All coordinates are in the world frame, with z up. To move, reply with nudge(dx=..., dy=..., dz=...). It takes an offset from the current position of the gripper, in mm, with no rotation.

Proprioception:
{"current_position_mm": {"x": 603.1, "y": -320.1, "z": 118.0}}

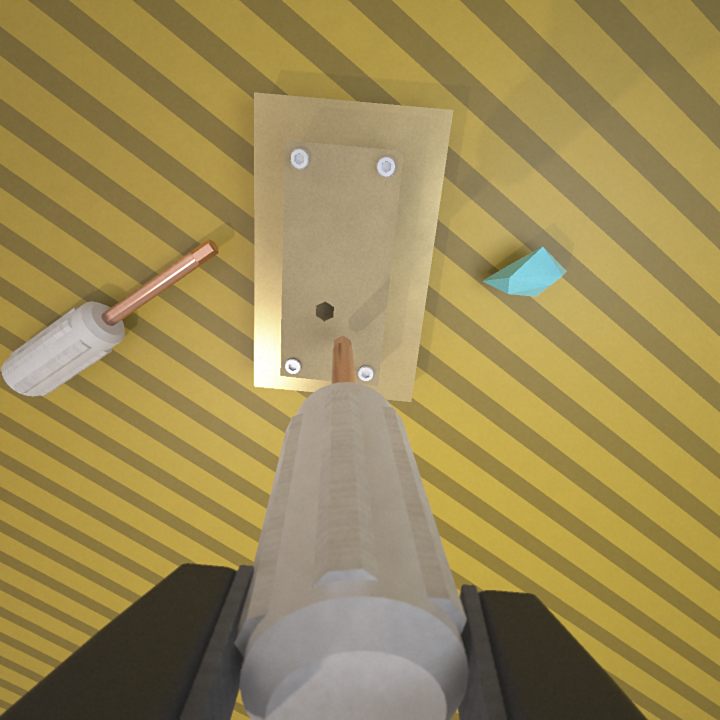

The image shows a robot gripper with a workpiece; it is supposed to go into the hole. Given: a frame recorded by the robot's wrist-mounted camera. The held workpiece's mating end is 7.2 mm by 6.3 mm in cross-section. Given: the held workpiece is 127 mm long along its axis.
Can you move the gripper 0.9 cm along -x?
nudge(dx=-9.0, dy=0.0, dz=0.0)
